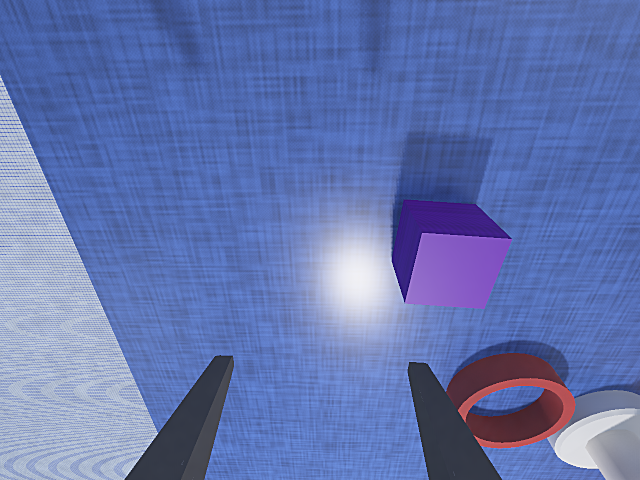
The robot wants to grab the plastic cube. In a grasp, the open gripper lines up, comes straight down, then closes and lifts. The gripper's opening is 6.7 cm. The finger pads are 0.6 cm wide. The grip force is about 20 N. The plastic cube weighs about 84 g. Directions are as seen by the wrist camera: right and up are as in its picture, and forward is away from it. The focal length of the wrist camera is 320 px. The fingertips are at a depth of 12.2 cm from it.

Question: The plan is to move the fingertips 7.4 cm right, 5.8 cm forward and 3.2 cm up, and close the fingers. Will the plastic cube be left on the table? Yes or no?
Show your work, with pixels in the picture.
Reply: Open fingertips: (391, 264) and (511, 268)
Their height above the table: 3.5 cm
Way in: clear.
The fingers overlap it by 1.0 cm from their tips.
Width at the pads: 4.5 cm
Once gripped, the pads press on it head-on.
Weight: about 84 g
Center of mass: (442, 251), 0.2 cm horizontally from the middle of where it's gripped
The pads can hold that.
Answer: No

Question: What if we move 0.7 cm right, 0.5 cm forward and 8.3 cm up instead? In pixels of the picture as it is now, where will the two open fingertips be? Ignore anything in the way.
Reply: (253, 147) and (421, 151)

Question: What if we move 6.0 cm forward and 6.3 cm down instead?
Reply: (261, 430) and (379, 435)

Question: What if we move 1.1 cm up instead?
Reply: (233, 331) and (408, 337)

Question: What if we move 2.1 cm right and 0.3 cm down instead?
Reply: (288, 368) and (464, 375)

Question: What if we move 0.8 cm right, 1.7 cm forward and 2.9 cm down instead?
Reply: (262, 410) and (415, 416)

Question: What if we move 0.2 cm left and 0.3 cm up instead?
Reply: (227, 352) and (401, 358)

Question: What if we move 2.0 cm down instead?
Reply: (233, 411) and (408, 418)

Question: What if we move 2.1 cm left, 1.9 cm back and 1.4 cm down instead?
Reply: (154, 423) and (359, 431)
